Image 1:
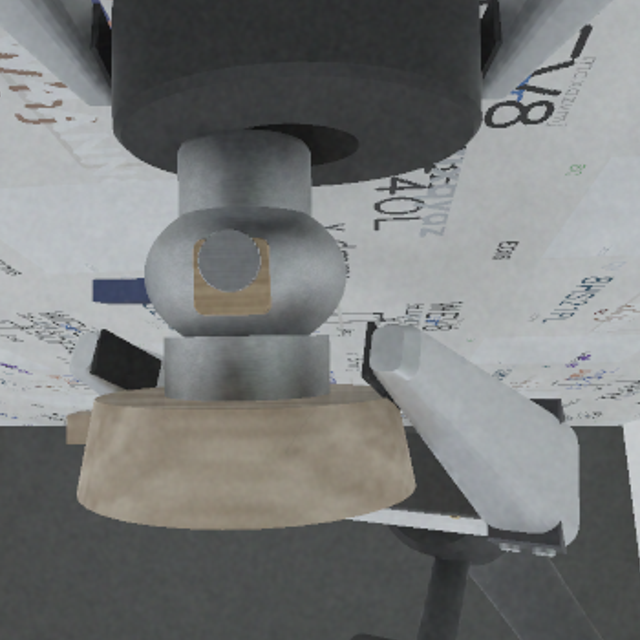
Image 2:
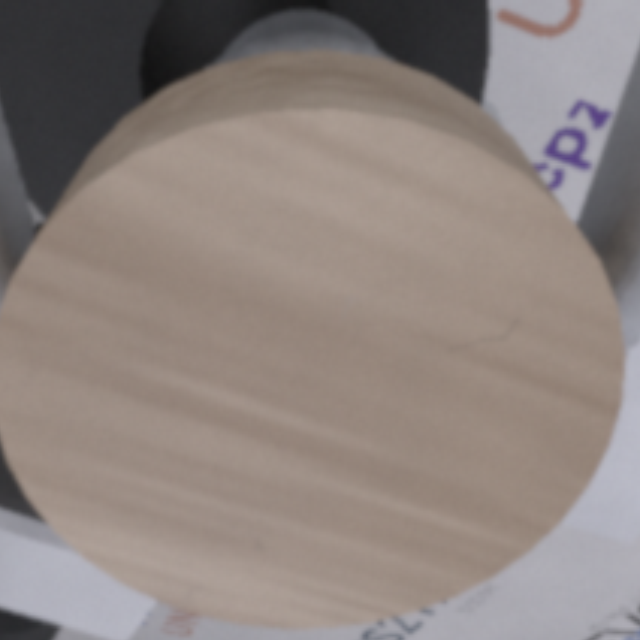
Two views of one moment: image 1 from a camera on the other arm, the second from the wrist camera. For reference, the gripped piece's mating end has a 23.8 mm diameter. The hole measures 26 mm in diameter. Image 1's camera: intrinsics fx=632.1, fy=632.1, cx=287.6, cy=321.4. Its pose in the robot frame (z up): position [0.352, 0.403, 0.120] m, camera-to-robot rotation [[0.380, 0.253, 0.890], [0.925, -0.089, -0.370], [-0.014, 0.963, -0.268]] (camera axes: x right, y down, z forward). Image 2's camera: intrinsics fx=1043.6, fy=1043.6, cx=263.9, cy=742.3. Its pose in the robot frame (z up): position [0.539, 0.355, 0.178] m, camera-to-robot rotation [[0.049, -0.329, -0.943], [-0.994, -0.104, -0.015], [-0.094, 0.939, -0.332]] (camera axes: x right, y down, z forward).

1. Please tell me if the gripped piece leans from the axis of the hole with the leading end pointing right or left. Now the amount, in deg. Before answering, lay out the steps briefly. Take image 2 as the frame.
Leading end at (301, 113)
50 mm back along its center line: (303, 372)
If it were straight, that would be at (303, 372)
The difference has a component of 0.0 px right
At about 10.13 px/mm, that's 0.0 / 10.13 = 0.0 mm
Its back end leans asin(0.0 / 50) = 0° that way
=> 0°
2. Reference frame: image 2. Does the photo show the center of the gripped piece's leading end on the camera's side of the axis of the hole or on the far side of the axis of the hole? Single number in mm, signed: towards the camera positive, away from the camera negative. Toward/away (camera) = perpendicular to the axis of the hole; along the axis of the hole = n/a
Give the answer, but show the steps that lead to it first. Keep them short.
Image 2: leading end at (301, 113), hole at (245, 84)
Image 1: leading end at (244, 149), hole at (286, 148)
Let g be the gap along the axis, d the offset away from image 2's camera, and s the offset to the right in image 2
s ≈ 6.9 mm
In image 2 it looks 2.6 mm out along the axis: 0.42 g + 0.91 d - 0.05 s = 2.6
In image 1 it looks 0.2 mm out along the axis: 0.96 g - 0.26 d + 0.12 s = 0.2
Solving: g = 0.2 mm, d = 3.1 mm
=> -3.1
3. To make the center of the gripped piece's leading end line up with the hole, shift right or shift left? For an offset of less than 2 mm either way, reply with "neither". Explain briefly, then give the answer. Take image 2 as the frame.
Leading end at (301, 113), hole at (245, 84)
Gap along the axis ≈ 0.2 mm
Pushed straight in, it lands at (301, 112)
Its miss has a component of 55.8 px right
Scale that way ≈ 8.09 px/mm
Offset = 55.8 / 8.09 = 6.9 mm
=> left
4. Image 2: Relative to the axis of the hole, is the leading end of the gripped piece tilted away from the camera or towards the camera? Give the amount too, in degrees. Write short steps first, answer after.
If it were straight, the gripped piece would be seen about 26° from end-on
It's seen about 26° from end-on
Its back end leans 26 - 26 = 0°
=> 0°
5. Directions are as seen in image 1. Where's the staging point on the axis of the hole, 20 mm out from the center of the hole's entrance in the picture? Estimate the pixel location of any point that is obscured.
(288, 259)
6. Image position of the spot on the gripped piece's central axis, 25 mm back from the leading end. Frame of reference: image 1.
(246, 289)
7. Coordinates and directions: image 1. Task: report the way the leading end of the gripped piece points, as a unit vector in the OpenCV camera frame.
[-0.02, -1.00, 0.03]
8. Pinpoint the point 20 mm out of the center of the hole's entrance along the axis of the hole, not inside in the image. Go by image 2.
(241, 173)
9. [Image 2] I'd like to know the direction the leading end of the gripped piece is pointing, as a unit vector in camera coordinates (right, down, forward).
[0.01, -0.84, 0.54]
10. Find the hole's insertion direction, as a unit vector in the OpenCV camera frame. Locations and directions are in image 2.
[0.01, -0.84, 0.54]
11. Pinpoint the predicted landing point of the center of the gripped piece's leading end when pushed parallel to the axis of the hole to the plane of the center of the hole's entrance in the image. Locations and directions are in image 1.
(244, 149)
